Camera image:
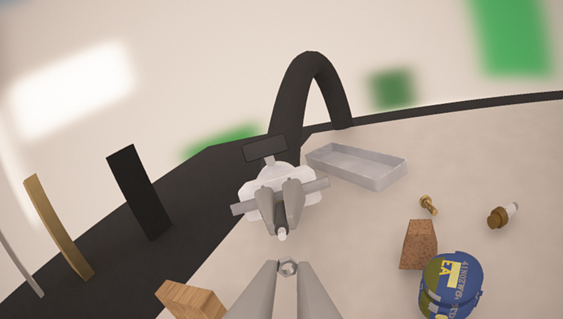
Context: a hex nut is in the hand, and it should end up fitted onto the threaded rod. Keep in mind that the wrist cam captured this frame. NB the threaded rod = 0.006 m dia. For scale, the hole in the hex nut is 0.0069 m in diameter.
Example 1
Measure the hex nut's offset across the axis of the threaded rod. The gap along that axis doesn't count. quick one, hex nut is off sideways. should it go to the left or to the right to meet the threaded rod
to the left

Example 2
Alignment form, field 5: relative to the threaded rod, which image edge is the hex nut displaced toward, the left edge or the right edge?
Right edge
